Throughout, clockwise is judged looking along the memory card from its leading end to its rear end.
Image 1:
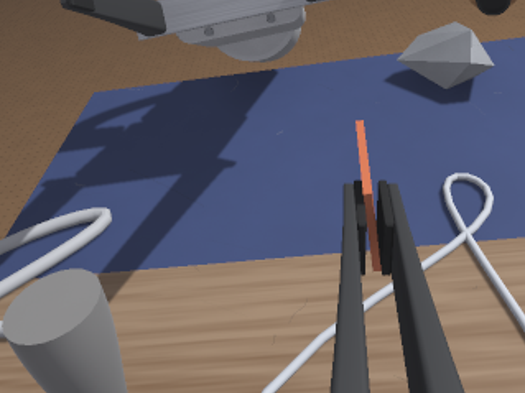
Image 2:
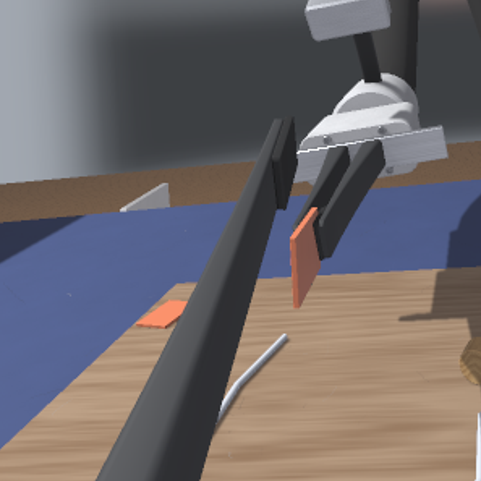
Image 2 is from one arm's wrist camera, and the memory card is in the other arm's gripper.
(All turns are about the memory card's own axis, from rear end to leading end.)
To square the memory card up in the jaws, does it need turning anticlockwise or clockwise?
anticlockwise
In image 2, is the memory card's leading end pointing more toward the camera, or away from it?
toward
